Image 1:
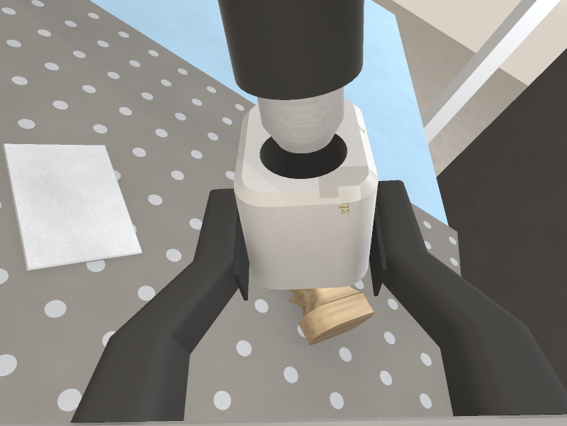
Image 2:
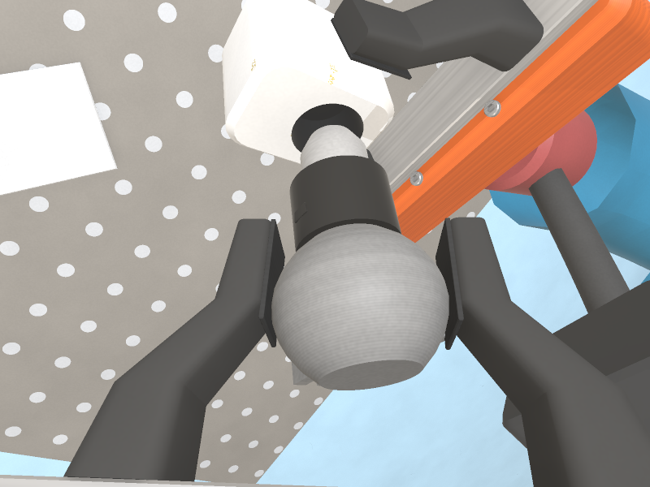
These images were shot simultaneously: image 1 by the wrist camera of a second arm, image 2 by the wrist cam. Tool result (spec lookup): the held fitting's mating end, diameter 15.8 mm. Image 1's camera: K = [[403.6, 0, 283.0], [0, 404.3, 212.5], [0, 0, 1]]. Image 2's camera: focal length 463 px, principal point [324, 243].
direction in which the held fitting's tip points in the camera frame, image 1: [0.12, 0.71, 0.69]
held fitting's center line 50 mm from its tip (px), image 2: [364, 339]
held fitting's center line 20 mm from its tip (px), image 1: [294, 34]
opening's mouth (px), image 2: [327, 132]
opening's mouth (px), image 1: [303, 150]
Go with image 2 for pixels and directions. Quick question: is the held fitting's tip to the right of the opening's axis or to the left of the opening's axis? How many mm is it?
0 mm
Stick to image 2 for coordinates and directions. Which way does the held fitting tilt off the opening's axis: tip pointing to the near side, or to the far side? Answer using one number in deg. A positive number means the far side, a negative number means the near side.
-2
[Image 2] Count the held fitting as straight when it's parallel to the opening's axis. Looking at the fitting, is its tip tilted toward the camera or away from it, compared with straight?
toward
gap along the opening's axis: 3 mm
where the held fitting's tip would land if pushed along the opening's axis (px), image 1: [305, 150]
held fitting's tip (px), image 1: [304, 136]
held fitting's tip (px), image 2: [331, 141]
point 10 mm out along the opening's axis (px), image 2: [334, 162]
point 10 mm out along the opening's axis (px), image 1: [301, 107]
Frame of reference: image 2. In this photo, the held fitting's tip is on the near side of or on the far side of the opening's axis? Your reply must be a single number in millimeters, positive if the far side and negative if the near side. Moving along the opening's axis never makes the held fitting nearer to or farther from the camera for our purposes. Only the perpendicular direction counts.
0
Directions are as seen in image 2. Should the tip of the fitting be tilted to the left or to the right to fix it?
The tip should be tilted to the left.
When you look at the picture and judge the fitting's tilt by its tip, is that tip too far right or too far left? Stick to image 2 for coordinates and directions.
The tip is too far right.
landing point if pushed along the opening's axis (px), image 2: [328, 131]
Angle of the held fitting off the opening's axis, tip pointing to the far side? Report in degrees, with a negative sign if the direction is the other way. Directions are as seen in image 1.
0
